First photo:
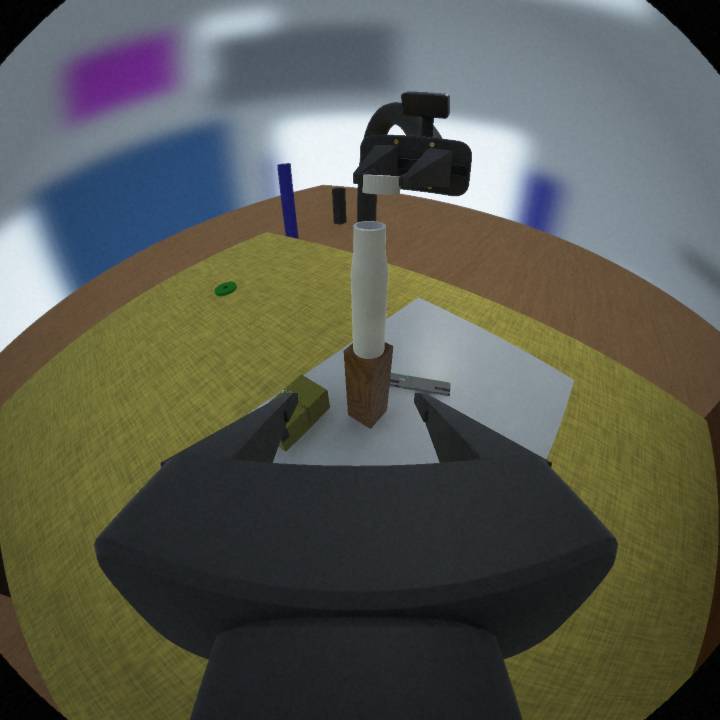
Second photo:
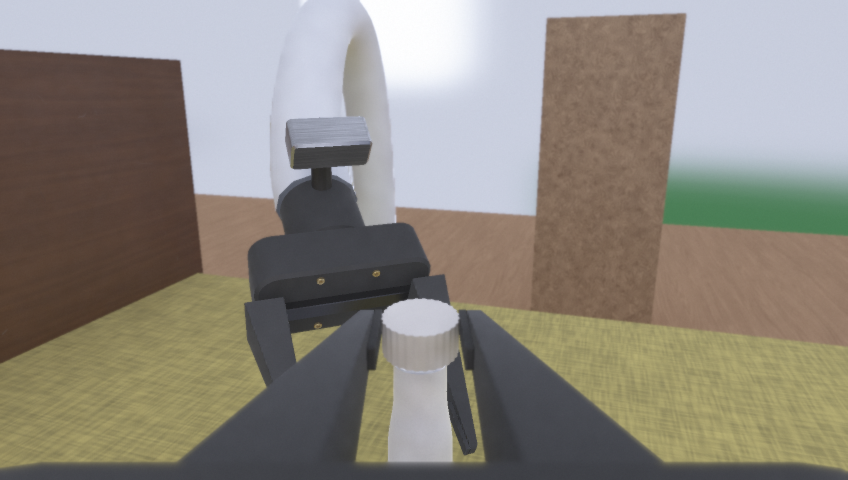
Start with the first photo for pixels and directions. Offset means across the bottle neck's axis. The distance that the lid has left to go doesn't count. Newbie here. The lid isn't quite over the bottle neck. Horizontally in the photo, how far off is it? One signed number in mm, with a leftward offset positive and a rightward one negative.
-7 mm
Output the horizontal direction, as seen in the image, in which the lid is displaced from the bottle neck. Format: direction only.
right
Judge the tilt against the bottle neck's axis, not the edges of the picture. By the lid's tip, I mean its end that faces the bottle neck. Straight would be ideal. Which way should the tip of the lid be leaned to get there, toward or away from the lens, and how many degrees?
Away from the lens, 6°
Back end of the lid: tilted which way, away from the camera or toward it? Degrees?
Away from the camera, 6°
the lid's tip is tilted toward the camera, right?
yes
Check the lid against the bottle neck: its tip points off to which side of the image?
Left
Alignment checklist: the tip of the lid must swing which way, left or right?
right
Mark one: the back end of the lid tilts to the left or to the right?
right
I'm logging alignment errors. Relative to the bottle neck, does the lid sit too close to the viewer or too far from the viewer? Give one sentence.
It sits too far from the viewer.
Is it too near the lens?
No
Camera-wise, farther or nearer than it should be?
Farther
